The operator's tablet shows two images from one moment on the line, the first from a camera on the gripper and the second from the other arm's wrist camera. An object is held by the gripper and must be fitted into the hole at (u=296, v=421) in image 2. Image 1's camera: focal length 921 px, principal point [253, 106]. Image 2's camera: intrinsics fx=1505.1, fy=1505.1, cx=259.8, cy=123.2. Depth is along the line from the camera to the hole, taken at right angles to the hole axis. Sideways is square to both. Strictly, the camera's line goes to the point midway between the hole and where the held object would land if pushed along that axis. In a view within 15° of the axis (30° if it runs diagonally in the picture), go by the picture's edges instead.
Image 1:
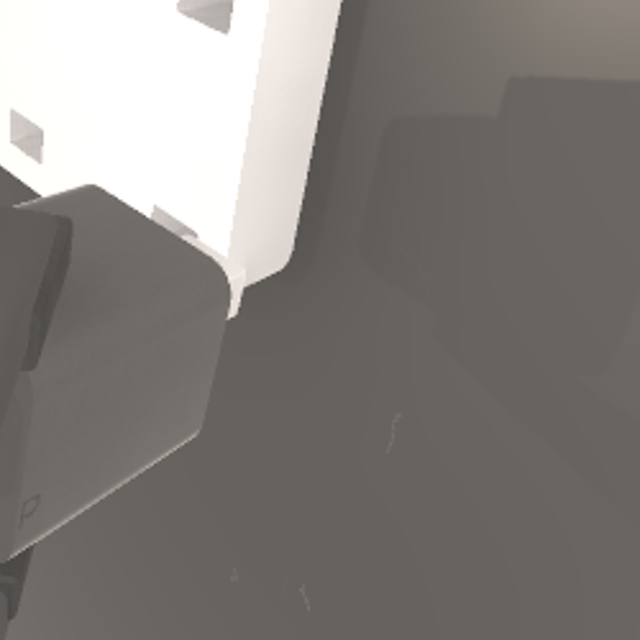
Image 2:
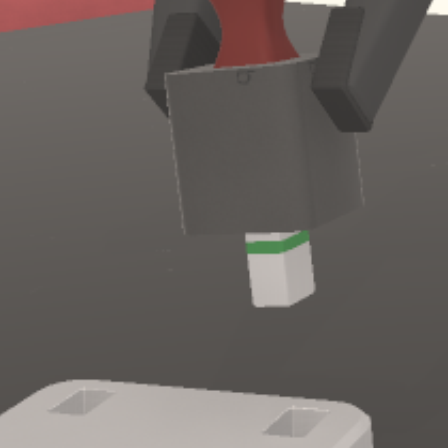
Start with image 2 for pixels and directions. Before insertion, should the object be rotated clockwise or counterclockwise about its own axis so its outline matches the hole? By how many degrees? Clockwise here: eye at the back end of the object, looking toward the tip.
Counterclockwise, 1°
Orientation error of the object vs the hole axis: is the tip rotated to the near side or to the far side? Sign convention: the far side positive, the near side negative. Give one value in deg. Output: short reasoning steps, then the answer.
If it were straight, the object would be seen about 73° from end-on
It's seen about 78° from end-on
Its back end leans 78 - 73 = 5° to the far side, so its tip points to the near side
Answer: -5
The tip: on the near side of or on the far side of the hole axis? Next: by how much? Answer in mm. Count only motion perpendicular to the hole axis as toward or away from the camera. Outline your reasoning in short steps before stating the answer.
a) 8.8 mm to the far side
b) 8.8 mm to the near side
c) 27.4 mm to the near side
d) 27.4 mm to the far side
Image 2: tip at [284, 299], hole at [296, 421]
Image 1: tip at [212, 273], hole at [172, 238]
Let g be the gap along the axis, d the offset away from image 2's camera, and s the offset to the right in image 2
s ≈ 0.0 mm
In image 2 it looks 24.5 mm out along the axis: 0.93 g + 0.38 d = 24.5
In image 1 it looks -3.9 mm out along the axis: 0.79 g - 0.58 d + 0.16 s = -3.9
Solving: g = 15.2 mm, d = 27.4 mm
Answer: d
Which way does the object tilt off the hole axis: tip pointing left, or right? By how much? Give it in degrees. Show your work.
Tip at [284, 299]
50 mm back along its center line: [256, 54]
If it were straight, that would be at [262, 56]
The difference has a component of 6.0 px left
At about 5.04 px/mm, that's 6.0 / 5.04 = 1.2 mm
Its back end leans asin(1.2 / 50) = 1° that way, so its tip points right
Answer: Right, 1°
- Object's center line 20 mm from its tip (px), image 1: [119, 317]
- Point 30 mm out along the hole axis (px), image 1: [37, 291]
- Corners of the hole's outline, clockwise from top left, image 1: [152, 203], [198, 234], [193, 273], [147, 241]
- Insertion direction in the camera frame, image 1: [0.68, -0.20, 0.70]
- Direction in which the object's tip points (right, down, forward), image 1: [0.62, -0.17, 0.77]
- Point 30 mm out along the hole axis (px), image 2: [282, 267]
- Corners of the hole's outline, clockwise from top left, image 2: [260, 433], [290, 406], [330, 410], [302, 437]
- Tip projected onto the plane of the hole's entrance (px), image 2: [291, 370]
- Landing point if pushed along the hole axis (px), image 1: [277, 243]
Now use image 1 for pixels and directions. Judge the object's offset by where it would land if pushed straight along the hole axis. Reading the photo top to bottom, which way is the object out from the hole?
Toward the bottom
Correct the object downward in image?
No
